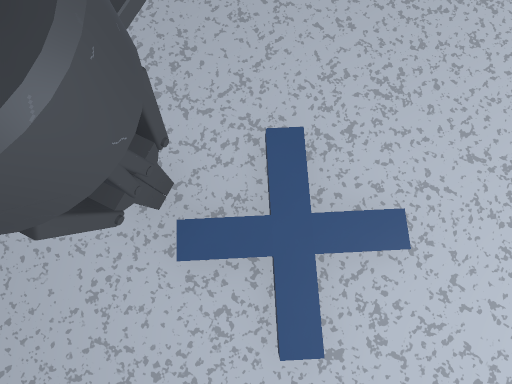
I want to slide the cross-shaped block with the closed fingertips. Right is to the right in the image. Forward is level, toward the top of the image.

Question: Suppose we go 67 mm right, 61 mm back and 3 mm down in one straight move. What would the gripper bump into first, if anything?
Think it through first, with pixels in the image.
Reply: Path of the gripper's tip: [151, 189] to [262, 293]
Height above the table: 5 mm to 2 mm
After 16 mm, a finger hits the cross-shaped block at [177, 220].
Answer: The cross-shaped block
